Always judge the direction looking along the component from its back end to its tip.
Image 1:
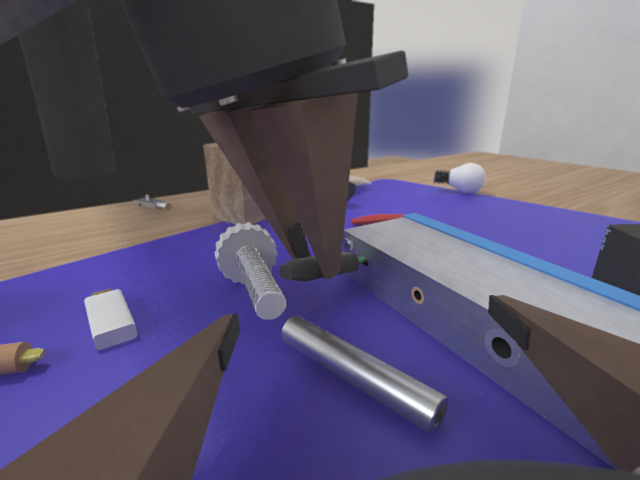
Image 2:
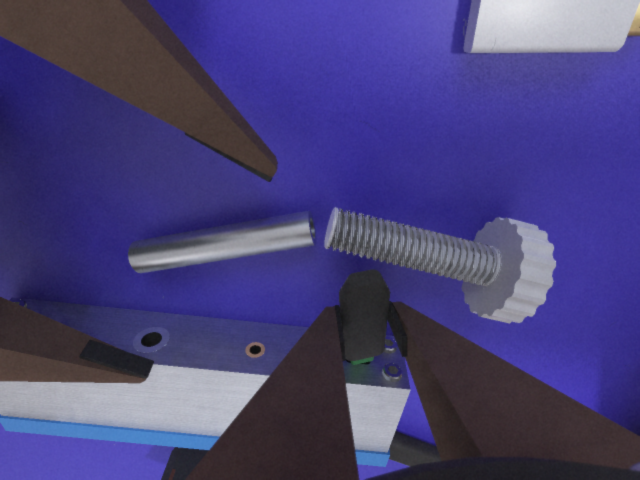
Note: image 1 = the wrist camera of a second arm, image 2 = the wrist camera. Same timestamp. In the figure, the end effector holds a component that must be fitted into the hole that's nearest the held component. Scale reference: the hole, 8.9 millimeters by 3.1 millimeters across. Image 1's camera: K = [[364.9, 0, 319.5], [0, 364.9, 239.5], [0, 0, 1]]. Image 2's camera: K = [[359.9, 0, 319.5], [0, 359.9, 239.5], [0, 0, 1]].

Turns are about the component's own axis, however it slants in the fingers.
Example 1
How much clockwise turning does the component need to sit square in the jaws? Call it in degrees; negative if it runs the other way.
+10
